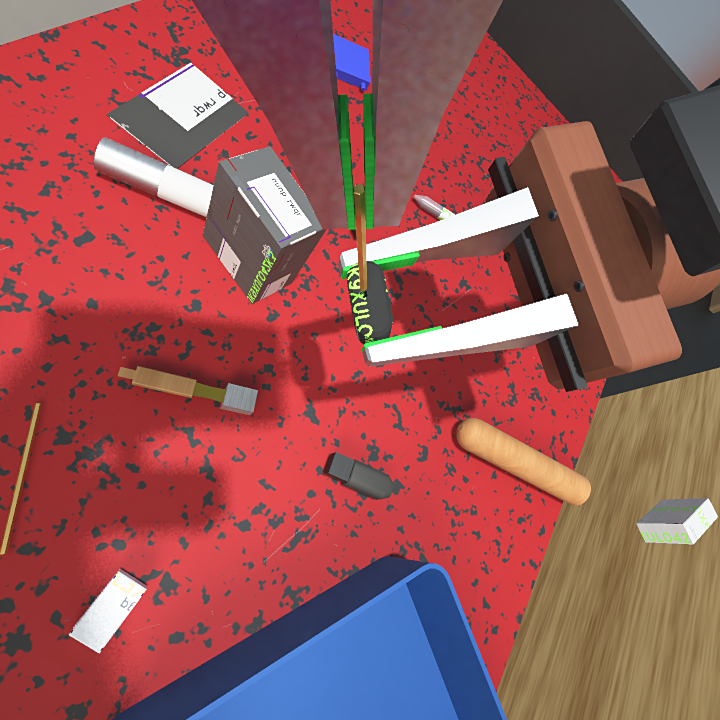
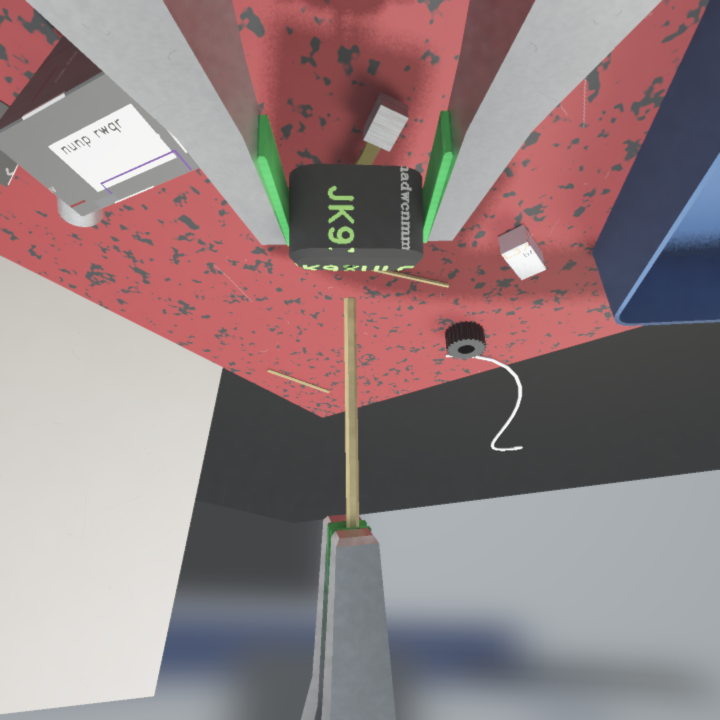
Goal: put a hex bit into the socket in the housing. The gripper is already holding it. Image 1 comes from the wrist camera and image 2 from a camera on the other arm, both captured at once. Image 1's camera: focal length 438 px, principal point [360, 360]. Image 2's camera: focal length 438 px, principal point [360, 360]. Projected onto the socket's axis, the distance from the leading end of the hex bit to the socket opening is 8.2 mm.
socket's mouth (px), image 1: [363, 294]
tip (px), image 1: [363, 287]
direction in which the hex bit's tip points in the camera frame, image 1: [0.02, 0.17, 0.98]
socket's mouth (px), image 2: [349, 266]
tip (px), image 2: [350, 297]
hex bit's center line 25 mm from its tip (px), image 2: [351, 395]
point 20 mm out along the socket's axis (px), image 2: [349, 343]
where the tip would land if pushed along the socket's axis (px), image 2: [349, 266]
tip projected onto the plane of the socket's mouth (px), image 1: [363, 294]
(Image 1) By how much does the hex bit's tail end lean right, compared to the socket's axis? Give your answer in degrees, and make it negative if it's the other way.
0
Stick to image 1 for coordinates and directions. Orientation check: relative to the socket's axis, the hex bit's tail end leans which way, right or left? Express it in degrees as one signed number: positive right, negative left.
0
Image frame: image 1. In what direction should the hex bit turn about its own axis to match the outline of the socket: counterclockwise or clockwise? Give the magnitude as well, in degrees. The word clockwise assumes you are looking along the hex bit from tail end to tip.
Can't tell exactly from this view: somewhere between 26 deg clockwise and 5 deg counterclockwise. I'd look again from closer, or from another side.
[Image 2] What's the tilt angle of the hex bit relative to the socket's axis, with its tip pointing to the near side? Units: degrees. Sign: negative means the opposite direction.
0
